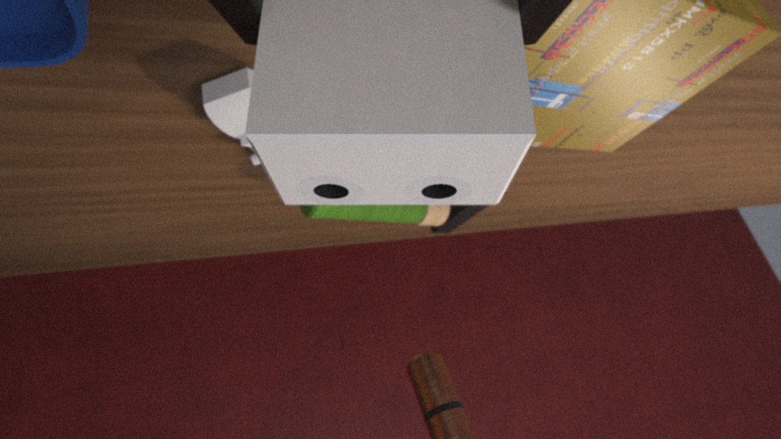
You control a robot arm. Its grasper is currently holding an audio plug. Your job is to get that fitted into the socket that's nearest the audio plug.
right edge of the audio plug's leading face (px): (434, 353)
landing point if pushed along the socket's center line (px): (418, 193)
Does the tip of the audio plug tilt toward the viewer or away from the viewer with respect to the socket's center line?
away
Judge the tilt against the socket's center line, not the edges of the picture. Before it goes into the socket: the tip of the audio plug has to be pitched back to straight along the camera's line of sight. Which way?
Toward the lens
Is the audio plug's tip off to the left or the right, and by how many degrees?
The left, 19°
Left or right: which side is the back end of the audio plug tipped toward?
Right
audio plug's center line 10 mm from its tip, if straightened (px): (423, 422)
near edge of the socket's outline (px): (439, 183)
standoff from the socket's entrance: 30.5 mm
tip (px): (422, 357)
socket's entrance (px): (439, 191)
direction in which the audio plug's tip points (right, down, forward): [-0.31, -0.73, 0.61]
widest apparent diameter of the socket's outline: 36 px
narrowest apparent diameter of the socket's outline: 15 px
